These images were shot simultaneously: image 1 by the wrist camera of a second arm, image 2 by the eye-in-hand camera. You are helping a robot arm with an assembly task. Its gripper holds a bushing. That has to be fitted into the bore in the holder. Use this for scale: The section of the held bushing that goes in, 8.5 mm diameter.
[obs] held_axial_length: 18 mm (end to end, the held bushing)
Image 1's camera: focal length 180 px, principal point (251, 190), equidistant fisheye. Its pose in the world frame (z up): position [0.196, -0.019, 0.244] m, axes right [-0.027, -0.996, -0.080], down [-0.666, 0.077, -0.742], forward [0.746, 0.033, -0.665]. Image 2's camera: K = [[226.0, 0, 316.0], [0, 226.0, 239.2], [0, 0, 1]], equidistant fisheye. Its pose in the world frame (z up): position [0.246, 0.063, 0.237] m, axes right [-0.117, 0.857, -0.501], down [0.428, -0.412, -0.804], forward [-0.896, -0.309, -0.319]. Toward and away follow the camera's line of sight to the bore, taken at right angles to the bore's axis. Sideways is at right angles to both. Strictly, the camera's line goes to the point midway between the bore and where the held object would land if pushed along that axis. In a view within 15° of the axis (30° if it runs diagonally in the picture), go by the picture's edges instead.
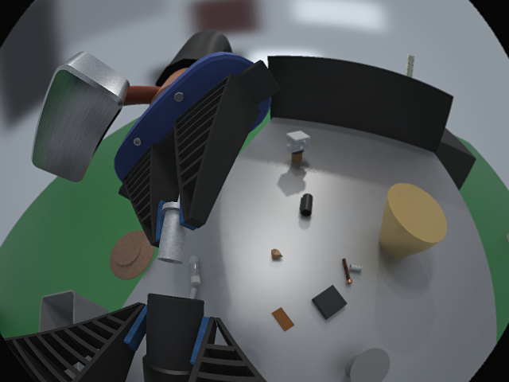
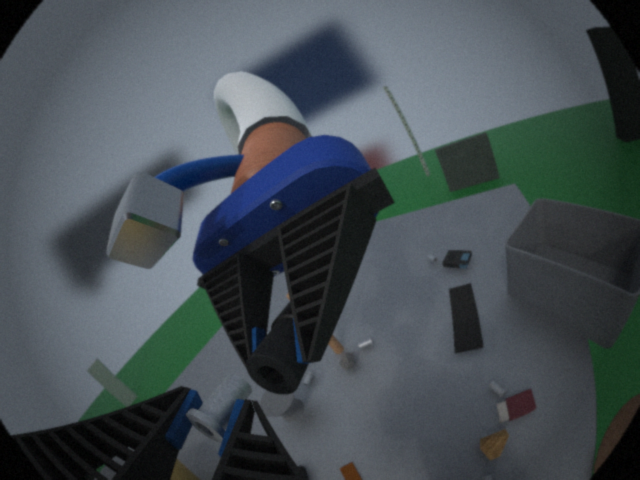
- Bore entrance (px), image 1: (176, 297)
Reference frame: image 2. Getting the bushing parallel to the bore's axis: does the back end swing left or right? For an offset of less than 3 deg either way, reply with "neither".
neither
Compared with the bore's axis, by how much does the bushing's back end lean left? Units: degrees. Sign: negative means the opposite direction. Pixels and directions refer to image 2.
0
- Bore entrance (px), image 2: (270, 376)
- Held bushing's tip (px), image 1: (170, 261)
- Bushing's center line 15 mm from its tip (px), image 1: (176, 218)
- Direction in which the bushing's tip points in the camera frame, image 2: [0.27, -0.22, 0.94]
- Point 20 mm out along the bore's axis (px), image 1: (181, 243)
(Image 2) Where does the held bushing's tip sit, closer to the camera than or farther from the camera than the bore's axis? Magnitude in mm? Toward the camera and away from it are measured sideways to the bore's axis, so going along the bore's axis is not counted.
Closer, 3.6 mm
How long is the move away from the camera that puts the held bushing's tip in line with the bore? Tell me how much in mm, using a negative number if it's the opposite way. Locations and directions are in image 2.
3.6
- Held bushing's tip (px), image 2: (239, 384)
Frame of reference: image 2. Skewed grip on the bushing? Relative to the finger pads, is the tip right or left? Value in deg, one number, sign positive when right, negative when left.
15
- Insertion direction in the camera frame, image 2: [0.27, -0.22, 0.94]
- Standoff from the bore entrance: 11.6 mm
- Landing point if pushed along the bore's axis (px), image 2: (257, 360)
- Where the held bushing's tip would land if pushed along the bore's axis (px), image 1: (166, 297)
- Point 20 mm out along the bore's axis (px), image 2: (241, 420)
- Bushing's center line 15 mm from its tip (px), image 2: (211, 420)
